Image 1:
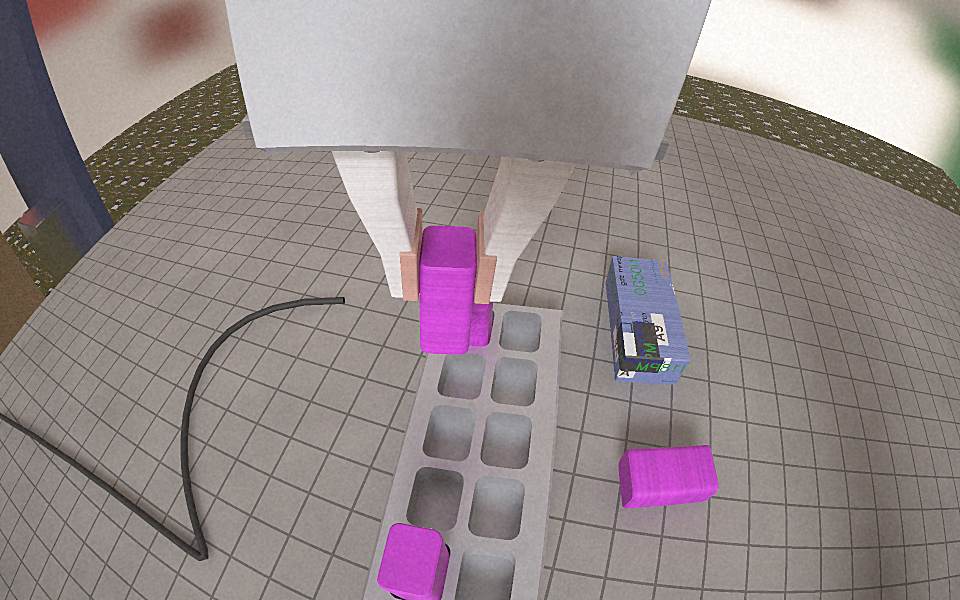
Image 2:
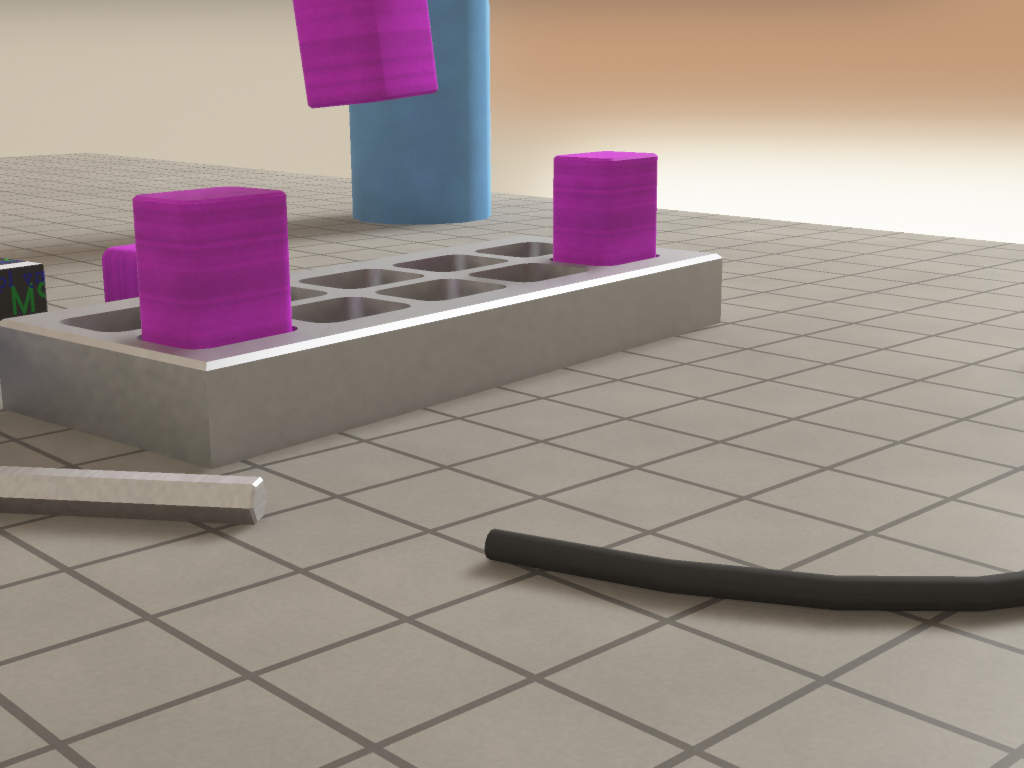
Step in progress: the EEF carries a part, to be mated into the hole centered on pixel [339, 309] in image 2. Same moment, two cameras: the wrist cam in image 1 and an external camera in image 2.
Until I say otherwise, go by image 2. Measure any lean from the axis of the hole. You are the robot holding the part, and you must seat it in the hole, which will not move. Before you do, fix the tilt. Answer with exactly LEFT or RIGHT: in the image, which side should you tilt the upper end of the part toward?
RIGHT
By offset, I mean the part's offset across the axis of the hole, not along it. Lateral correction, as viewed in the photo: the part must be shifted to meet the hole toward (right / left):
Left
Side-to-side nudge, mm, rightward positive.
-8.6 mm
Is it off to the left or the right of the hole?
right
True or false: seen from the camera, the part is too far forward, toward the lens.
False
